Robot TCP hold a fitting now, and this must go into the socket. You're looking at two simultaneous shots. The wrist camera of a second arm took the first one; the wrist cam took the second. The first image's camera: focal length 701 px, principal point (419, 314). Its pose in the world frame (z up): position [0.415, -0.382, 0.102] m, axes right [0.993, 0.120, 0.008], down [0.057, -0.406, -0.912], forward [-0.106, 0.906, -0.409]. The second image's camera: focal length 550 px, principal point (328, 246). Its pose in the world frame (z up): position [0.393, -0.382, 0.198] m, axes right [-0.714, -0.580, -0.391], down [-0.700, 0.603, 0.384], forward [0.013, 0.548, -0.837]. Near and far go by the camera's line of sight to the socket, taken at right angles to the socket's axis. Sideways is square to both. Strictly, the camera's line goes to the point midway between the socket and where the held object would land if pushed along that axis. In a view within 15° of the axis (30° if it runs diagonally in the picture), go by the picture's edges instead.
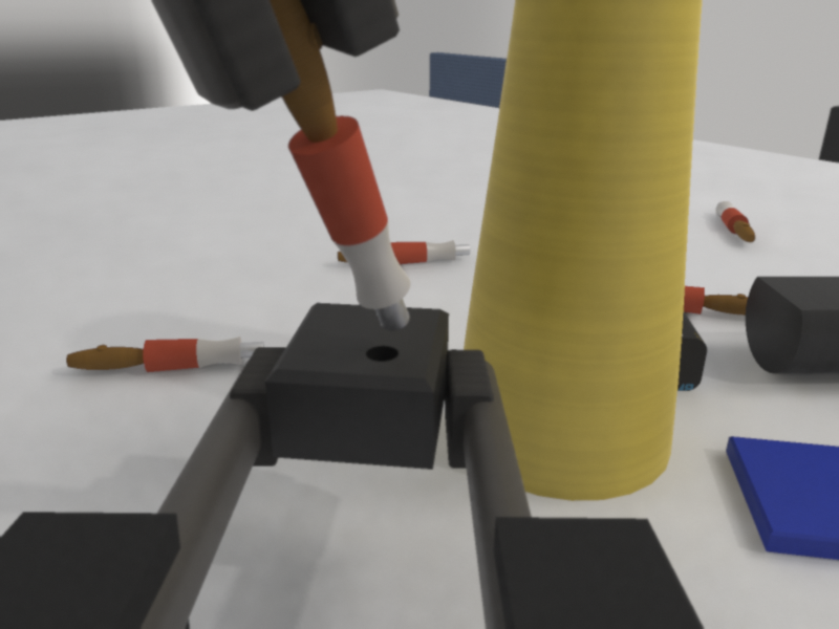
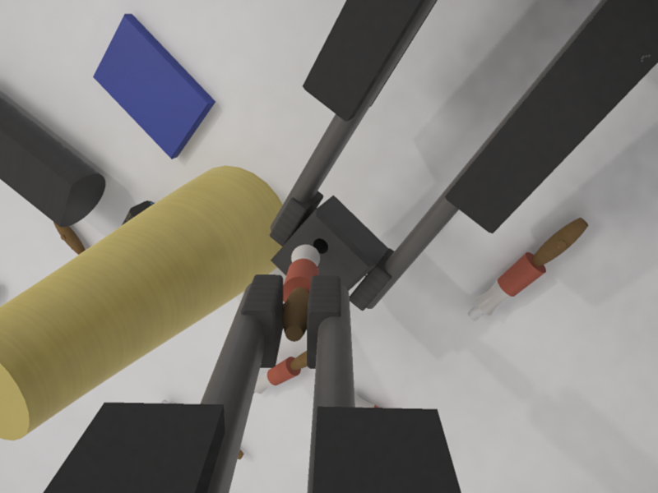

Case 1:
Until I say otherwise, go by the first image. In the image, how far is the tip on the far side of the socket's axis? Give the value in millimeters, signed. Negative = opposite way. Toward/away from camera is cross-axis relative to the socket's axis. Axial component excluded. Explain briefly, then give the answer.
The first image: tip at (395, 321), socket at (382, 353)
The second image: tip at (306, 250), socket at (320, 246)
Let g be the gap along the axis, d the offset away from the first image's camera, and s the offset to the right in the first image
s ≈ 2.3 mm
In the first image it looks 5.1 mm out along the axis: 0.88 g + 0.48 d - 0.01 s = 5.1
In the second image it looks 4.2 mm out along the axis: 0.53 g + 0.83 d + 0.17 s = 4.2
Solving: g = 5.1 mm, d = 1.3 mm
Answer: 1.3

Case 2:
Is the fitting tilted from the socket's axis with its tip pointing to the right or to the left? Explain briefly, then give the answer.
Tip at (395, 321)
30 mm back along its center line: (332, 159)
If it were straight, that would be at (392, 132)
The difference has a component of 58.8 px to the left
At about 7.27 px/mm, that's 58.8 / 7.27 = 8.1 mm
Its rear end leans asin(8.1 / 30) = 16° that way, so its tip points to the right
Answer: Right

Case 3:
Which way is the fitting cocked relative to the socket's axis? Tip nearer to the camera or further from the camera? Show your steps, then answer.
If it were straight, the fitting would be seen about 64° from end-on
It's seen about 50° from end-on
Its rear end leans 64 - 50 = 14° nearer to the camera, so its tip points further from the camera
Answer: Further

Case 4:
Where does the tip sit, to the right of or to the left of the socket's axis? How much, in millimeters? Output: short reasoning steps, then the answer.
Tip at (395, 321), socket at (382, 353)
Gap along the axis ≈ 5.1 mm
Pushed straight in, it lands at (396, 349)
Its miss has a component of 13.9 px to the right
Scale that way ≈ 6.14 px/mm
Offset = 13.9 / 6.14 = 2.3 mm
Answer: Right, 2.3 mm
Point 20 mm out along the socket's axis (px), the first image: (379, 236)
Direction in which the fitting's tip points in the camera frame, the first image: [0.26, 0.73, 0.64]
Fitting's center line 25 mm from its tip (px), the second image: (302, 280)
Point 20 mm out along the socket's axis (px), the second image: (294, 271)
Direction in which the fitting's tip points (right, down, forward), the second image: [0.01, -0.32, 0.95]
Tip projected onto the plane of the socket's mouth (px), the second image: (313, 245)
